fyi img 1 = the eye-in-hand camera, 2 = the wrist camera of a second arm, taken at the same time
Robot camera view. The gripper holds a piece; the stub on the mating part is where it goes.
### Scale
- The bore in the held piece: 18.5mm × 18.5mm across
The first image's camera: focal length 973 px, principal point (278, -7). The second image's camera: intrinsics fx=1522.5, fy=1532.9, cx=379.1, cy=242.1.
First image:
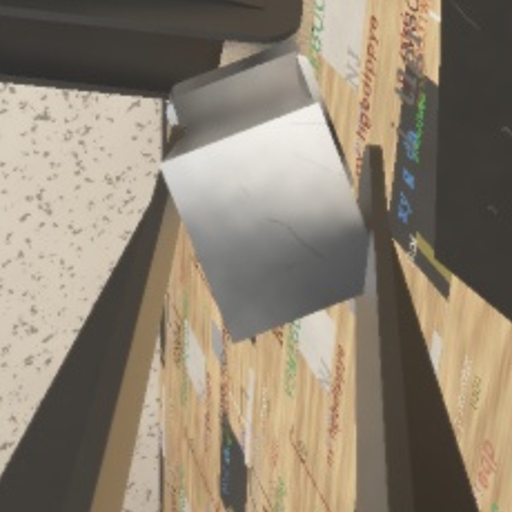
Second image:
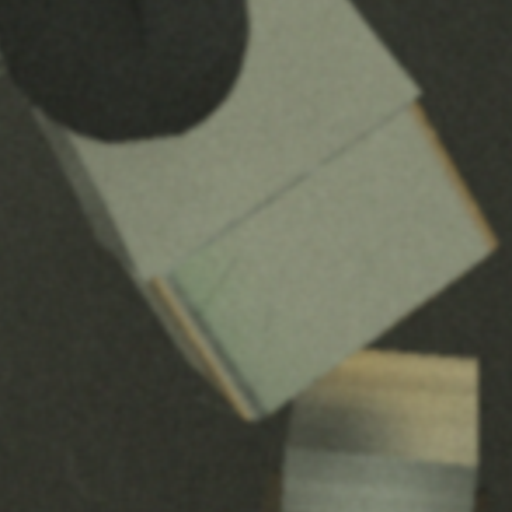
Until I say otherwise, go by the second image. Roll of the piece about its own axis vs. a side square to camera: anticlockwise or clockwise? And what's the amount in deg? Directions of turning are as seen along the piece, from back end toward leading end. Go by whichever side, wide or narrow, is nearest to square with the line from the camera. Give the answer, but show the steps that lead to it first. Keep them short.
Across its leading end, its midline runs from (215, 388) to (447, 223)
Square to the camera, that would run from (211, 381) to (454, 227)
So it's rolled about 9° anticlockwise
Answer: 9° anticlockwise
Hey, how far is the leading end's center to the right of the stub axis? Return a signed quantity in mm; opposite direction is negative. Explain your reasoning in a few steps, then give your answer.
Leading end at (333, 304), stub at (386, 401)
Gap along the axis ≈ 9.7 mm
Pushed straight on, it lands at (327, 394)
Its miss has a component of 59.2 px to the left
Scale that way ≈ 10.68 px/mm
Offset = 59.2 / 10.68 = 5.5 mm
Answer: -5.5
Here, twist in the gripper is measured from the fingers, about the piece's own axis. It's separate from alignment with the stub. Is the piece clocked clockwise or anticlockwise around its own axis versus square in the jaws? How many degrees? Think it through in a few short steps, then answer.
Across its leading end, its midline runs from (215, 388) to (447, 223)
Square in the fingers, that would run from (212, 364) to (460, 241)
So it's rolled about 26° anticlockwise
Answer: 26° anticlockwise
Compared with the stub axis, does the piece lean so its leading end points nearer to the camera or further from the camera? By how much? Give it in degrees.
6° nearer
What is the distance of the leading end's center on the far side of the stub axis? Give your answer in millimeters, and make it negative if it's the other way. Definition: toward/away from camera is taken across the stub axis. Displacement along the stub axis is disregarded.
0.5
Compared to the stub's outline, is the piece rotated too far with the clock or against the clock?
against
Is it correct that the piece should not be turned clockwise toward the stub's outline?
No
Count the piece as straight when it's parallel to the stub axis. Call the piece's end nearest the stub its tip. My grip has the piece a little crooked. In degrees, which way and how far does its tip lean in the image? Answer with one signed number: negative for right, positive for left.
-34°
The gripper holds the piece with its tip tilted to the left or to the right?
The tip is tilted to the right.
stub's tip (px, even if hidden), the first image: (258, 107)
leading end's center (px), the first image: (257, 125)
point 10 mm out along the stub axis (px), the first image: (252, 145)
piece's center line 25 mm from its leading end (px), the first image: (264, 166)
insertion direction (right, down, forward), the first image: [0.09, -0.65, 0.76]
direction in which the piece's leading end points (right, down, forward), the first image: [-0.07, -0.13, 0.99]
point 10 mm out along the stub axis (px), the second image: (394, 309)
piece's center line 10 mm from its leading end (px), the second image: (277, 213)
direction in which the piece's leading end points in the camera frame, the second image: [0.49, 0.81, 0.32]
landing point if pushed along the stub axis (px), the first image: (262, 88)
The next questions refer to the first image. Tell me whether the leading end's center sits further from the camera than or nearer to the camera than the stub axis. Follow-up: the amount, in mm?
5.5 mm nearer
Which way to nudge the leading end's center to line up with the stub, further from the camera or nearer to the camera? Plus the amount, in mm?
5.5 mm further
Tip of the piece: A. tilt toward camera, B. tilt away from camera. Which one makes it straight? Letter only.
A
